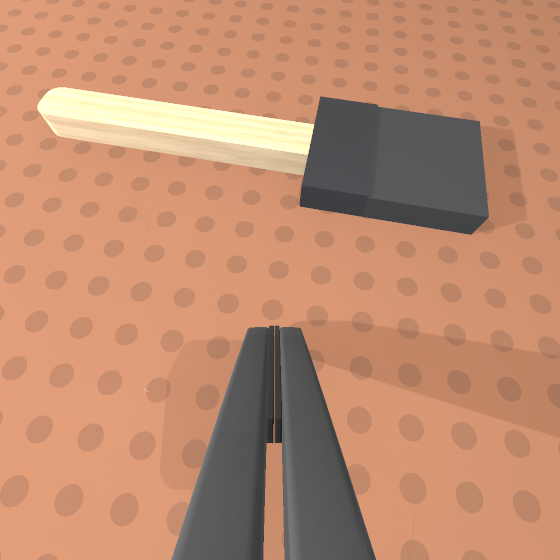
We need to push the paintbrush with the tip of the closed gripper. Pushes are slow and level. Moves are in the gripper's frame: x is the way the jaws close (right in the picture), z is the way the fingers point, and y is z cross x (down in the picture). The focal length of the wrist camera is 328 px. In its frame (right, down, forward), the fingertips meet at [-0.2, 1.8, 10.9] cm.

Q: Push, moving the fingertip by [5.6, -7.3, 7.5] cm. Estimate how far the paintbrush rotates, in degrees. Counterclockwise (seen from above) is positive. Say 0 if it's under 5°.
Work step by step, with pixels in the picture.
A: The push goes from [274, 335] to [394, 118].
In the picture, it goes mostly up.
The center of mass is at [304, 149].
The push's line passes right of the center of mass.
Pushing up, right of the center of mass, turns it counterclockwise.
Answer: 29
